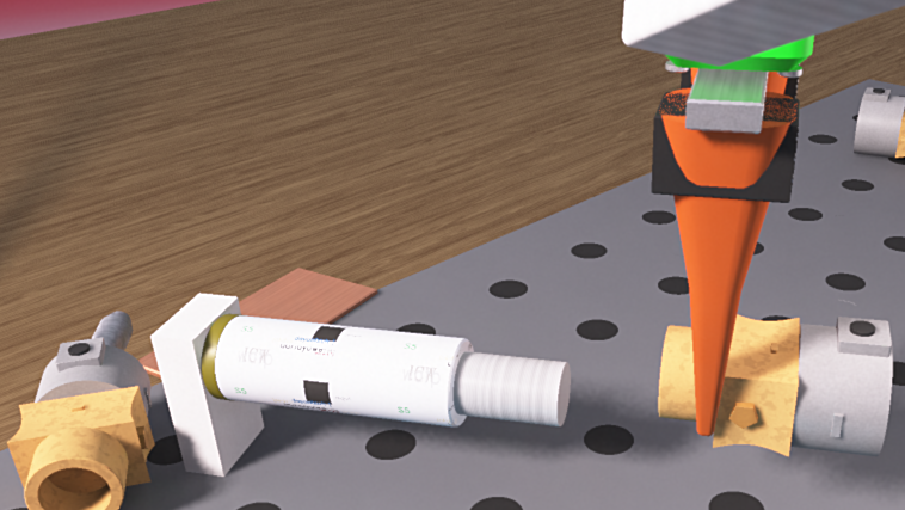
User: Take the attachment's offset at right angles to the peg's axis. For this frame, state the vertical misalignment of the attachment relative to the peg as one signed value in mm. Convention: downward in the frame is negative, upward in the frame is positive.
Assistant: +9.5 mm
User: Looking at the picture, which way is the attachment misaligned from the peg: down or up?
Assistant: Up
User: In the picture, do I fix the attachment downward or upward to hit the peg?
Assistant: Fix it downward in the picture.
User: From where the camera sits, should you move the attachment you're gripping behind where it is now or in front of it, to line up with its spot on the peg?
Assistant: Behind
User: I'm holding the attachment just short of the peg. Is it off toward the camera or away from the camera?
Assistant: It's off toward the camera.
